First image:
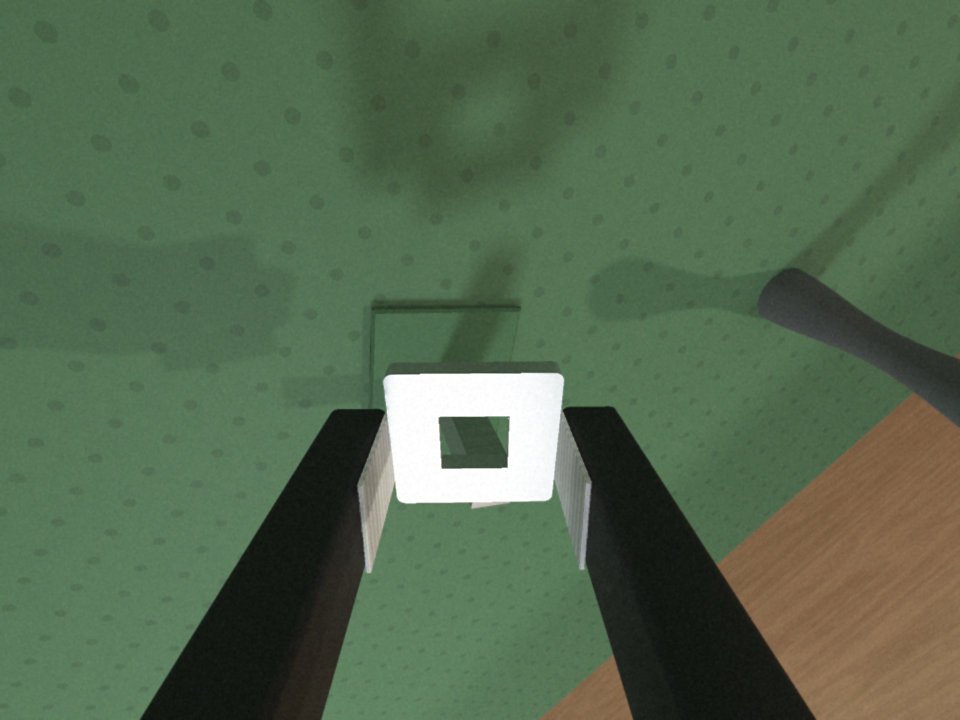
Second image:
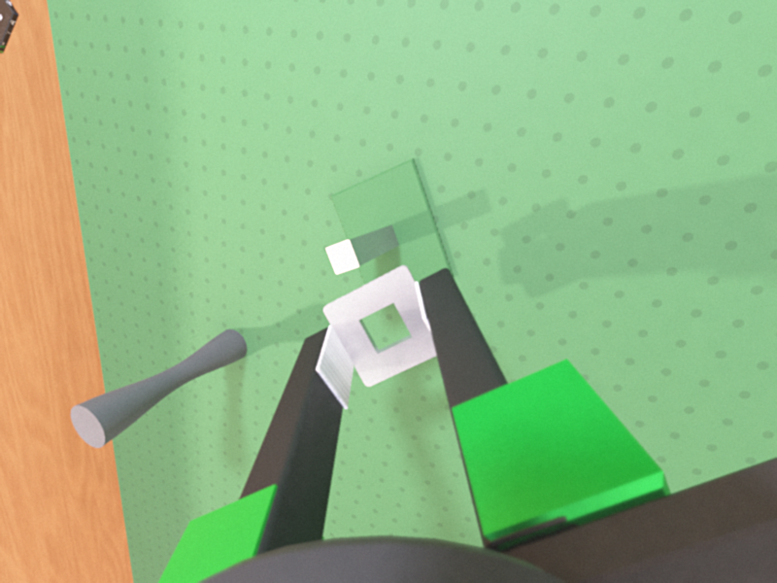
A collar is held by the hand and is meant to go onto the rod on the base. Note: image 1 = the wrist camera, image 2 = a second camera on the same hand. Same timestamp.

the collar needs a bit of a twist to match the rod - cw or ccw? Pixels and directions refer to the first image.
cw

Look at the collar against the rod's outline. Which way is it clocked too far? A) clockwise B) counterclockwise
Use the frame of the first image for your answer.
B

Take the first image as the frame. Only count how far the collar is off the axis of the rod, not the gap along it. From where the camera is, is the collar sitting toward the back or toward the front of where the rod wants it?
front

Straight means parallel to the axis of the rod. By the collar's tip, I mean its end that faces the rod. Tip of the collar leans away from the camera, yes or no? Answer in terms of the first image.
Yes

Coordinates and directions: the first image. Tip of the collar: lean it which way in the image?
Left

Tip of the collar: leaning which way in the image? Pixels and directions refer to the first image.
Right
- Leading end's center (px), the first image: (474, 428)
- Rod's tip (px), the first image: (493, 491)
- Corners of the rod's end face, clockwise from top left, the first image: (476, 478), (516, 473), (509, 502), (471, 508)
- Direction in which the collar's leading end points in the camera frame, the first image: [-0.02, -0.53, 0.85]
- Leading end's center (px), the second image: (386, 325)
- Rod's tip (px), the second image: (342, 257)
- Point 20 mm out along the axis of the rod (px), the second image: (316, 268)
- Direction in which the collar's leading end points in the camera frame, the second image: [0.10, -0.19, 0.98]
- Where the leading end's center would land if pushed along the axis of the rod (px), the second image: (393, 317)
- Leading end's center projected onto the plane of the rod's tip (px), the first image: (464, 406)
